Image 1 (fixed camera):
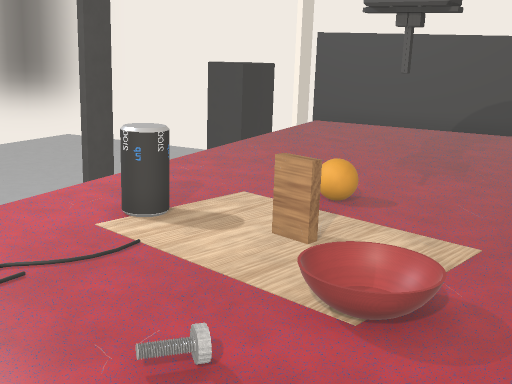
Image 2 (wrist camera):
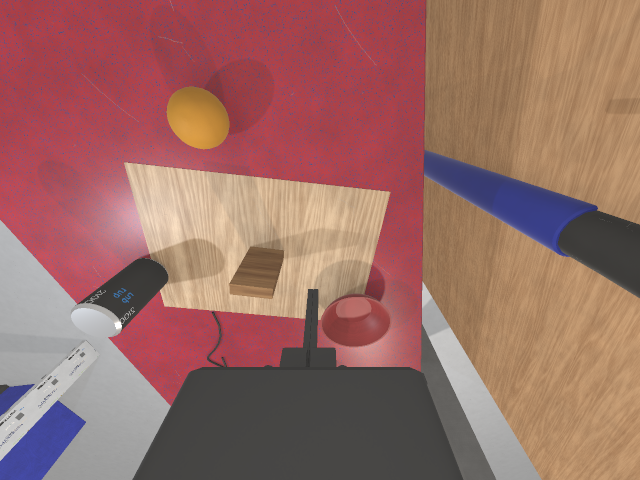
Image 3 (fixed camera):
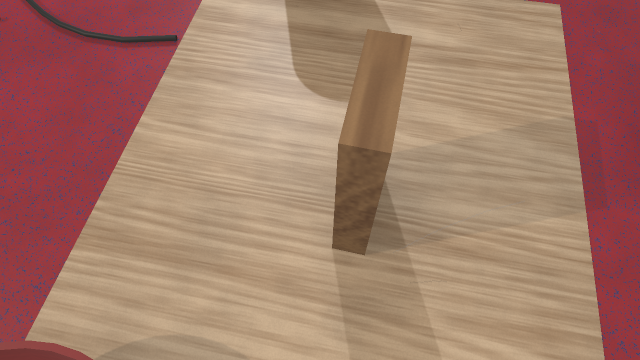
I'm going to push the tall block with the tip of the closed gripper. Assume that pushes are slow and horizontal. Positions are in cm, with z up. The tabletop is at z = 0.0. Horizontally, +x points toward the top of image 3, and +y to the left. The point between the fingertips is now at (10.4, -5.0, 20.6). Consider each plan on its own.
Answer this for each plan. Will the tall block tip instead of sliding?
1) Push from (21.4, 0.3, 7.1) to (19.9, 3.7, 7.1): Yes.
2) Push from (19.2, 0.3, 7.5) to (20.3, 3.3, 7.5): Yes.
